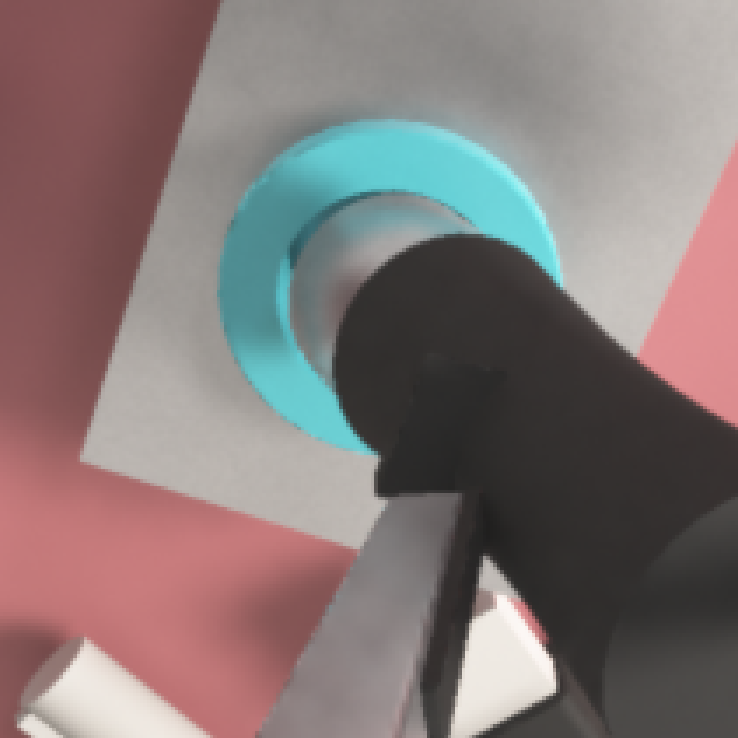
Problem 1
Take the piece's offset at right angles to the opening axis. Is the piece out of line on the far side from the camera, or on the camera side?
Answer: On the camera side, 3.9 mm.
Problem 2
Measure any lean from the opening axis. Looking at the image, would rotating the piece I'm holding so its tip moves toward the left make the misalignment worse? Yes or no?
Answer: Yes
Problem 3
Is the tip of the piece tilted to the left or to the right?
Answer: The tip is tilted to the left.
